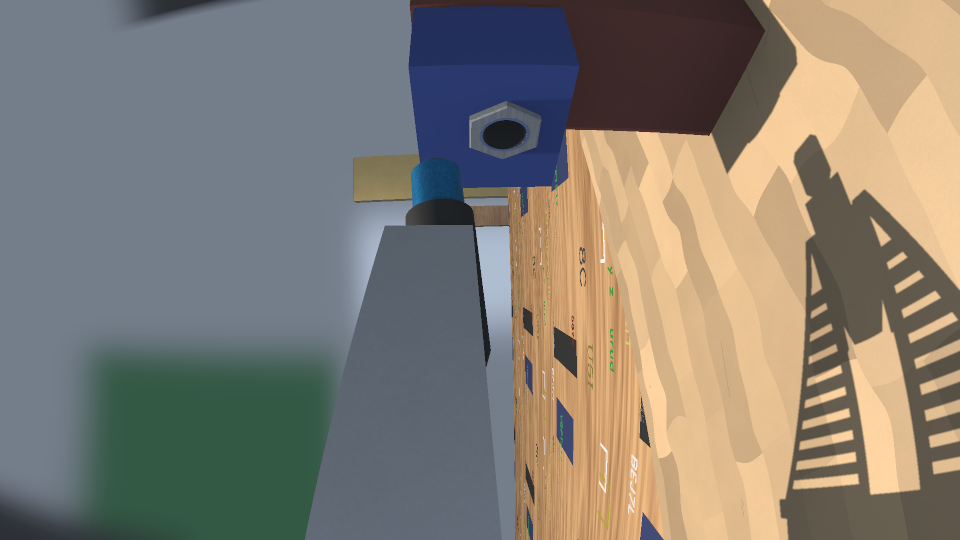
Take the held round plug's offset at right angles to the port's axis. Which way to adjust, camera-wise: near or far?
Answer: Far.
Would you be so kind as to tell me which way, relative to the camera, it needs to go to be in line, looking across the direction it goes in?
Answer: Away from the camera
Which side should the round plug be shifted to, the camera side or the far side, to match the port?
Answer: The far side, 9.9 mm.
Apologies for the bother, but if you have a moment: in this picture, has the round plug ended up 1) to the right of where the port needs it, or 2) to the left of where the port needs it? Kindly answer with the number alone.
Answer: 2
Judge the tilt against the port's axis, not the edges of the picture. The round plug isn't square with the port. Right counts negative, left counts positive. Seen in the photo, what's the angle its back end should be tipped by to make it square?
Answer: 4°
